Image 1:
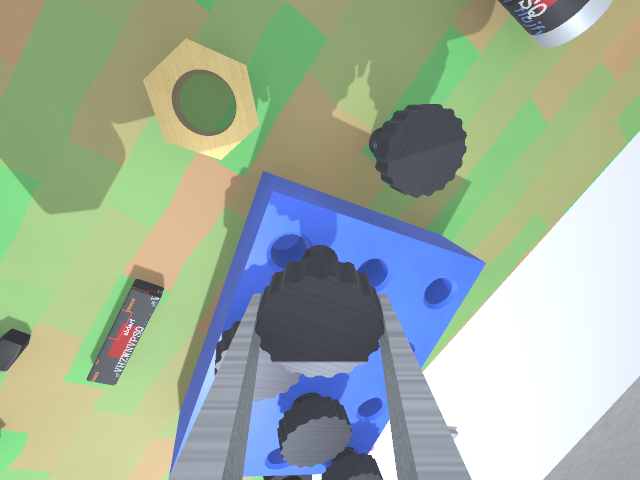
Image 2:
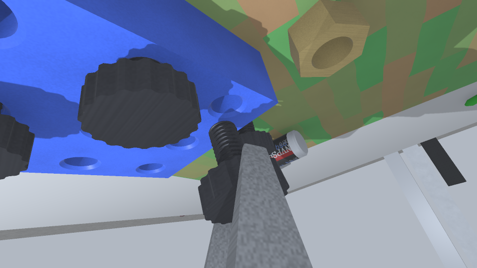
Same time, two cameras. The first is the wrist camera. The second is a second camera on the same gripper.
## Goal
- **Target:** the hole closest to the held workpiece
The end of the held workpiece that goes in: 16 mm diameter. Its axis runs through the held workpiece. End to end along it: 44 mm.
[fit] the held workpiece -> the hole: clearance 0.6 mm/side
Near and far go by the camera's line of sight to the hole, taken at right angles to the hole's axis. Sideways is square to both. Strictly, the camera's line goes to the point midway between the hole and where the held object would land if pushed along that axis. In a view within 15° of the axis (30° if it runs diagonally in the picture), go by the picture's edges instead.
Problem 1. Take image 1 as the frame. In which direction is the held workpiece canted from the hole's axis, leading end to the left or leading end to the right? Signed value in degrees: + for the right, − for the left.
+14.0
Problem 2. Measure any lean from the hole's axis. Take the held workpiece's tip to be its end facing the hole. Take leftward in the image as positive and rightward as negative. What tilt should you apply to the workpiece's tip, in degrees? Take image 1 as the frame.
14.0°
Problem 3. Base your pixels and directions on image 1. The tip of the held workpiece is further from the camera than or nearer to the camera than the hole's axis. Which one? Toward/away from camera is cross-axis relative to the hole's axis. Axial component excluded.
further
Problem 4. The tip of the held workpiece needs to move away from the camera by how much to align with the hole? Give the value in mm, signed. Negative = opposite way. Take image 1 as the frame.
-5.1
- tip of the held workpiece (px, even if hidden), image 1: x=319, y=260
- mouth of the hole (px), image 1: x=290, y=253
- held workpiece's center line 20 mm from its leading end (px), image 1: x=319, y=286
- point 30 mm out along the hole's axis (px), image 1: x=305, y=290
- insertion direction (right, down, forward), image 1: [-0.26, -0.39, 0.88]
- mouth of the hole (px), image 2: x=227, y=107
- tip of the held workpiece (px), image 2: x=222, y=130
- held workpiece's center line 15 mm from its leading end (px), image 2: x=229, y=150
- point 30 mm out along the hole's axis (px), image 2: x=239, y=159
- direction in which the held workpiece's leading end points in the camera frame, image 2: [-0.30, -0.71, 0.64]
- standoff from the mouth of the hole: 7.6 mm
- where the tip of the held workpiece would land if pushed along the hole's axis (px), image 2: x=219, y=118
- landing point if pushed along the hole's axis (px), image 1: x=315, y=252
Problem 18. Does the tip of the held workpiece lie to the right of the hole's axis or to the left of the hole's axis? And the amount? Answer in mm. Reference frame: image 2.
5.6 mm left
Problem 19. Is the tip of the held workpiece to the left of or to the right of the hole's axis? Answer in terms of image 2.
left
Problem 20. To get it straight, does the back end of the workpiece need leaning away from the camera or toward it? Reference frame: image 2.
Away from the camera
